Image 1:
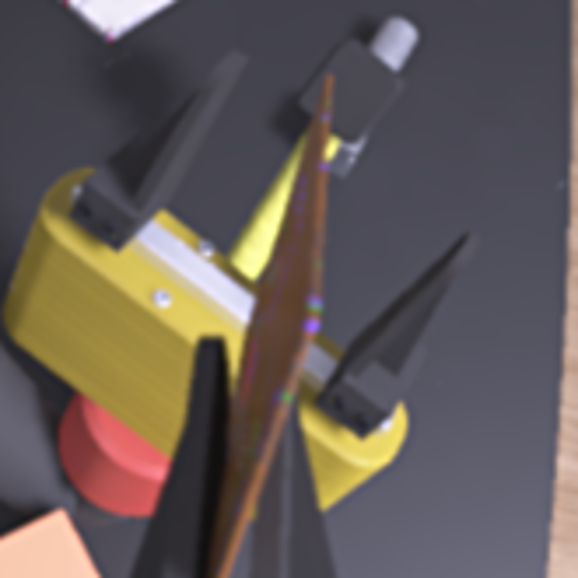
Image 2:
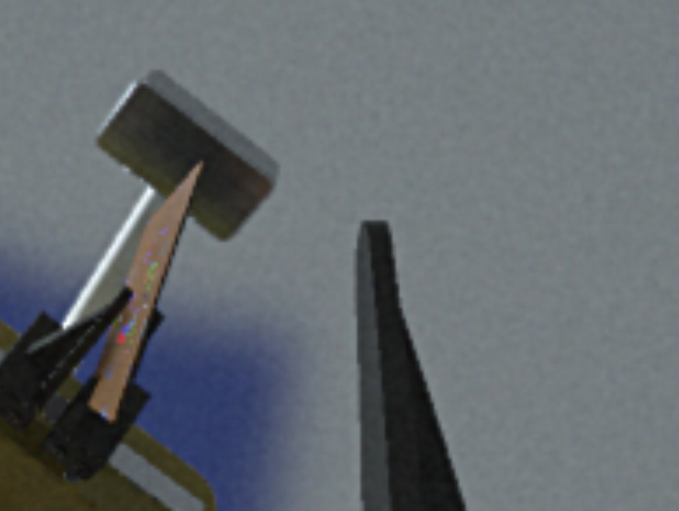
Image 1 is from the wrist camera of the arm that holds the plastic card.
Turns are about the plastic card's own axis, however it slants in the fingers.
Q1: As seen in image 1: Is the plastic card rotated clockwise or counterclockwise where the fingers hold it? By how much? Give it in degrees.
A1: clockwise, 19°
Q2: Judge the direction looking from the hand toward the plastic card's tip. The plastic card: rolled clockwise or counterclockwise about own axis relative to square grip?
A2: clockwise
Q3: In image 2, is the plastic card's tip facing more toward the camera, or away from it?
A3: toward
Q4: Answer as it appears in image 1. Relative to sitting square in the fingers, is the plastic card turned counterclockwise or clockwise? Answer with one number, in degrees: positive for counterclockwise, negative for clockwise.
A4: -19
